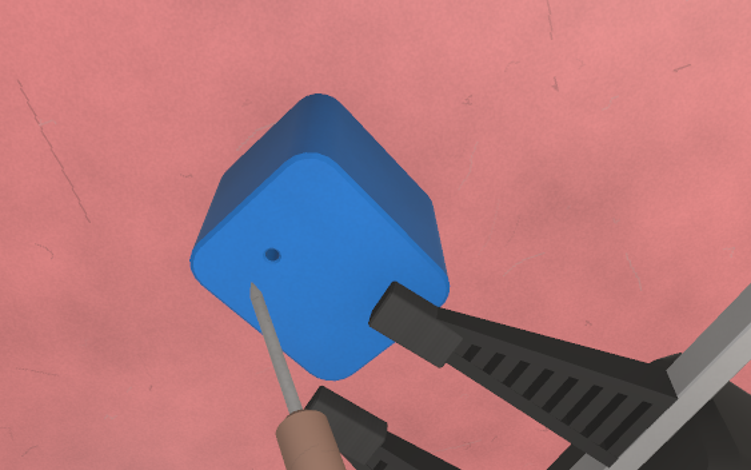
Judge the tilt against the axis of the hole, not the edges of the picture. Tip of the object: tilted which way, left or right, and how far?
21° to the left
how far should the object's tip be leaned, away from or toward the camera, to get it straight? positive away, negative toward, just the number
+8°
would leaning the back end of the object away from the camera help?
no
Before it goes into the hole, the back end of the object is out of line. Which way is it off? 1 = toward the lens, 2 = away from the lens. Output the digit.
2
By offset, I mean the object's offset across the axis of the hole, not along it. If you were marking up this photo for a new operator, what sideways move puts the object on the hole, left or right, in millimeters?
Right, 2.9 mm
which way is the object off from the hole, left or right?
left
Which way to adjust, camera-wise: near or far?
Near.
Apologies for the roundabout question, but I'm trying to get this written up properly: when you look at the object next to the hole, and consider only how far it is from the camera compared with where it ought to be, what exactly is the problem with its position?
It's too far from the camera
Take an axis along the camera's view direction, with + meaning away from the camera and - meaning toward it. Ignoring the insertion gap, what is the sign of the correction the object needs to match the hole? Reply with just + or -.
-
